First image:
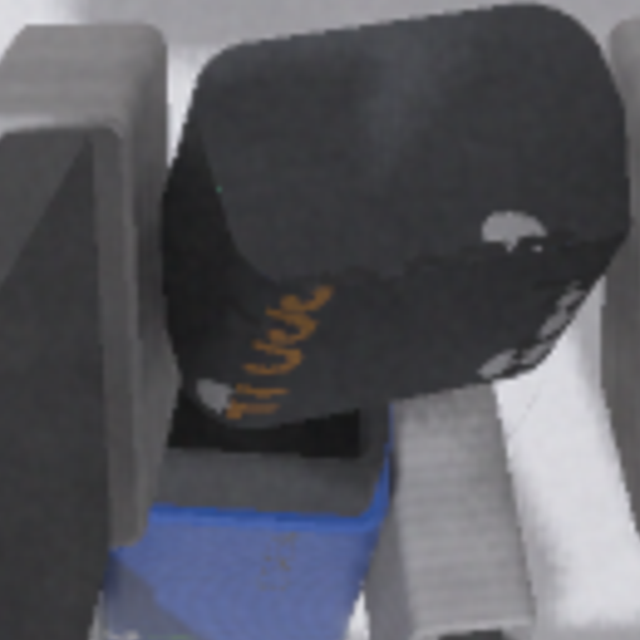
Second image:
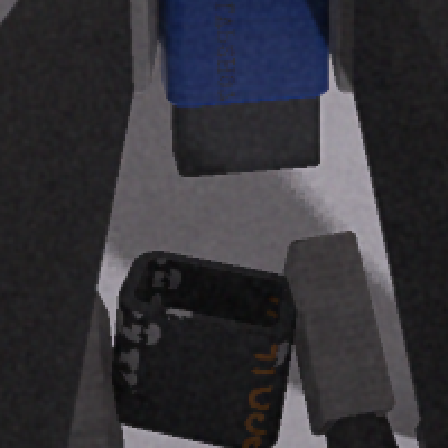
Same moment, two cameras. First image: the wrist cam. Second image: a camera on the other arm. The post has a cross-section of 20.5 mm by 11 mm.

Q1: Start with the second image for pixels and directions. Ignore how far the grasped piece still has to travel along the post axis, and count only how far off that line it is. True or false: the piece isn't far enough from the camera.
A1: True
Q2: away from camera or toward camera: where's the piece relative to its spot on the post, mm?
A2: toward camera, 2 mm
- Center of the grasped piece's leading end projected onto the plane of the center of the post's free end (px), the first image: [327, 407]
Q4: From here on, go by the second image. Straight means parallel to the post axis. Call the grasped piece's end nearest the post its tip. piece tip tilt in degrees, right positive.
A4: 7.2
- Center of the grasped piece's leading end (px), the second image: [210, 291]
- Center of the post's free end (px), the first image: [250, 392]
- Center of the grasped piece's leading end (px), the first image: [353, 291]
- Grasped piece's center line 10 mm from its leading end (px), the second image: [204, 348]
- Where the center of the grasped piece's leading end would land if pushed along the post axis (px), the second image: [207, 161]
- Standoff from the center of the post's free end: 21 mm
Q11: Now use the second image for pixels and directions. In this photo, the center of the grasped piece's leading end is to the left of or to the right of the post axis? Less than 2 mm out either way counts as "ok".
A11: Left
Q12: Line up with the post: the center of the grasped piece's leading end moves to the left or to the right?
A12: Right
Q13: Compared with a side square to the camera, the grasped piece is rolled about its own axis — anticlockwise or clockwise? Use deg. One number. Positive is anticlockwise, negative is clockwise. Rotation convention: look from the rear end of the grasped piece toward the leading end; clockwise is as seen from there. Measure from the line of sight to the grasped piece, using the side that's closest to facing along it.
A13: 6.9
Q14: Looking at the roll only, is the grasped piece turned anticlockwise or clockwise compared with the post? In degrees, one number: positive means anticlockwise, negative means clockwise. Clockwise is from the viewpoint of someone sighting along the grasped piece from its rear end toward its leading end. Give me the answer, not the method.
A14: 18.4
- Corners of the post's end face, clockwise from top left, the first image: [117, 315], [390, 332], [386, 470], [106, 453]
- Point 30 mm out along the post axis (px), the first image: [275, 215]
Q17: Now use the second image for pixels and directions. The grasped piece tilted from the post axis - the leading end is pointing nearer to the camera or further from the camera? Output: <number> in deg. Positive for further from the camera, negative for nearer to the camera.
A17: -2.5
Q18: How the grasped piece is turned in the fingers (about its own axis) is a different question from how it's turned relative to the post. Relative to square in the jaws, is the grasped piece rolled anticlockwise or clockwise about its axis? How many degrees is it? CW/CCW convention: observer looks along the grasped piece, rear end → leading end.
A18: 17.2° anticlockwise
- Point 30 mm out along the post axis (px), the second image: [248, 337]
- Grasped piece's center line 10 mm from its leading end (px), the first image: [387, 219]
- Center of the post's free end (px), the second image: [245, 155]
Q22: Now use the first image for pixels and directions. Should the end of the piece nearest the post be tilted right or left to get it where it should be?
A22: right
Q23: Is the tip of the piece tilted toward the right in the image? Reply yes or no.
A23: no
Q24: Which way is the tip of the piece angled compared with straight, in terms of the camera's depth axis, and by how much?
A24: Toward the camera, 4.3°
